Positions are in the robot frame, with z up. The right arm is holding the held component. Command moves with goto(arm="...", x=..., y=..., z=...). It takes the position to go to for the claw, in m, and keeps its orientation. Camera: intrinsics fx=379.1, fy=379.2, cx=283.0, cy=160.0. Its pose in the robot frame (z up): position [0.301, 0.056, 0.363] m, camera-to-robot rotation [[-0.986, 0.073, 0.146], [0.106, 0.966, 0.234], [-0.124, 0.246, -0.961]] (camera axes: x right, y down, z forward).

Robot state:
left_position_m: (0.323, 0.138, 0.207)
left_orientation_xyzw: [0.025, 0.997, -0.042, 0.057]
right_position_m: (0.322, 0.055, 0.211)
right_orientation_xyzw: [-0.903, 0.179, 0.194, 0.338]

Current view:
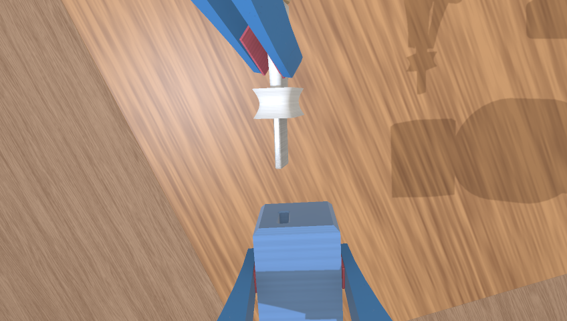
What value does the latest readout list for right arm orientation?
[-0.903, 0.179, 0.194, 0.338]
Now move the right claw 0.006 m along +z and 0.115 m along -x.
goto(arm="right", x=0.207, y=0.055, z=0.217)
